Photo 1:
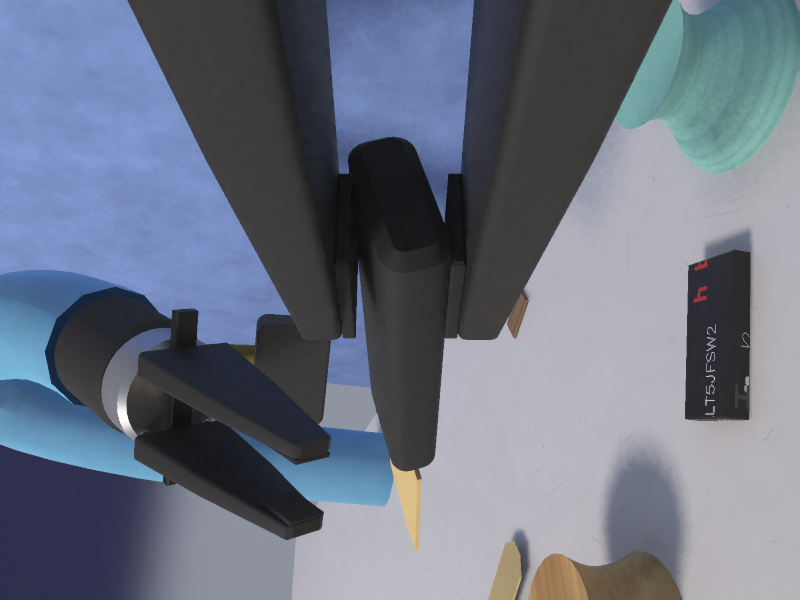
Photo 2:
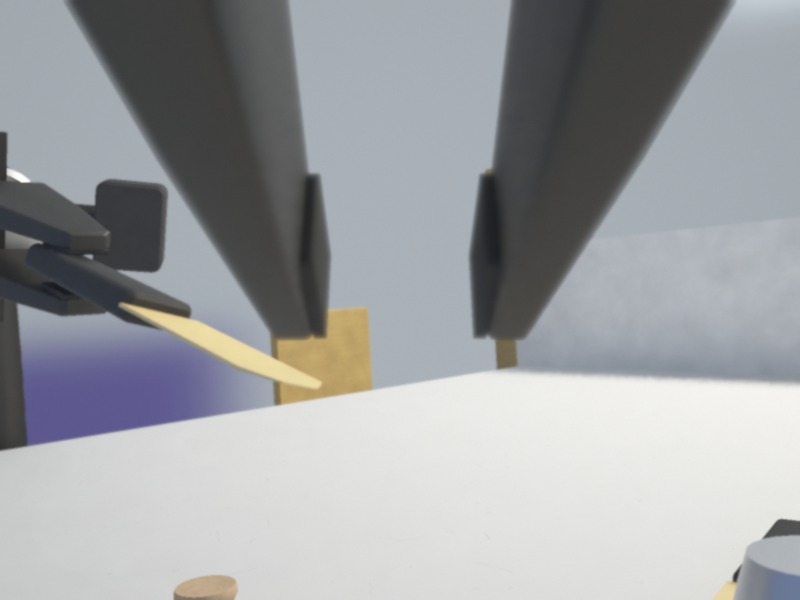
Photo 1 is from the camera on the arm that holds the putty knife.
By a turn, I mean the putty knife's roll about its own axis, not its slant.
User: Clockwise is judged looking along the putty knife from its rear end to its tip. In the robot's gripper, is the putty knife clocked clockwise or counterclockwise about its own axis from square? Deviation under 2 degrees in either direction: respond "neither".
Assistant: counterclockwise

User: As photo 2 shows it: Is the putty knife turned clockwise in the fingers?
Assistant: yes

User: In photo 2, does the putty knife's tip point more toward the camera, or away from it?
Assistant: toward
